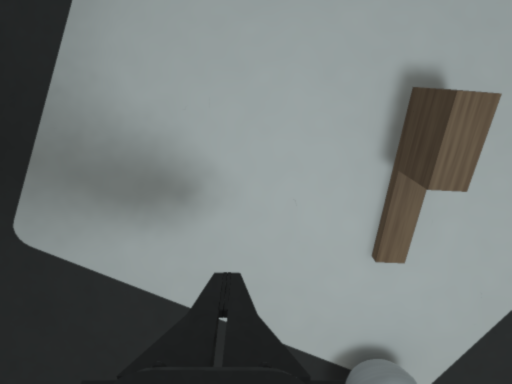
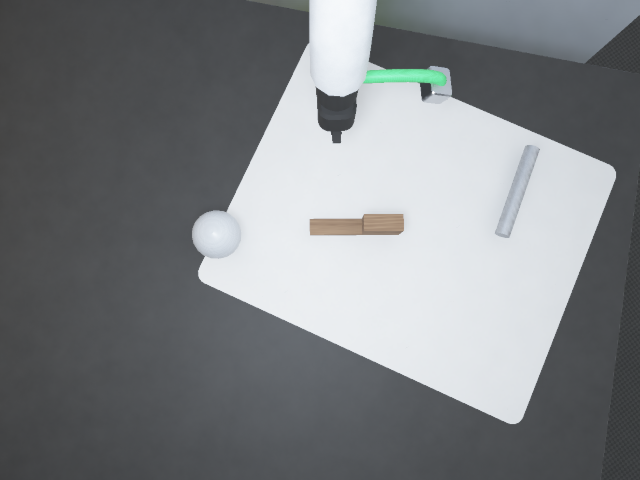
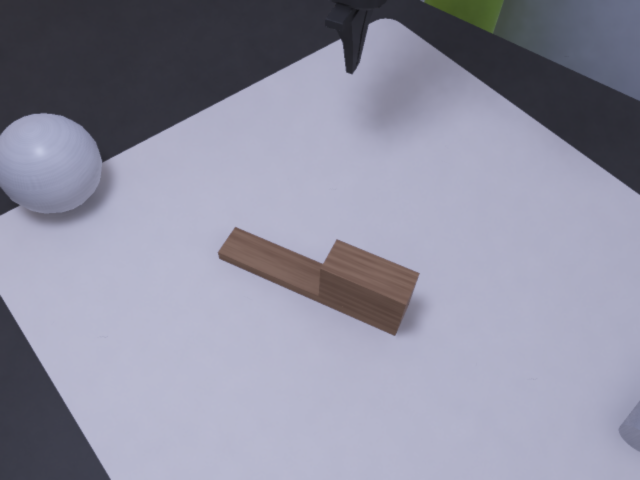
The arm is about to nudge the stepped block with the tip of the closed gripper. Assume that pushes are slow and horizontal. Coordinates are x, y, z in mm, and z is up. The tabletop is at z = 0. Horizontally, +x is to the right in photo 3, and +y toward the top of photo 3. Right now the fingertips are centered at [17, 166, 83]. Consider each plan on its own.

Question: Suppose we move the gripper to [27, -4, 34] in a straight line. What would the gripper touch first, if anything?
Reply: The stepped block

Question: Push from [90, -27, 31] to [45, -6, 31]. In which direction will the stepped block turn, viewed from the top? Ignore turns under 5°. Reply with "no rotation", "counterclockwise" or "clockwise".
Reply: no rotation

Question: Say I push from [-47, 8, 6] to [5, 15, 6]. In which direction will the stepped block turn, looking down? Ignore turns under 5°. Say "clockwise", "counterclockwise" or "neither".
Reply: clockwise
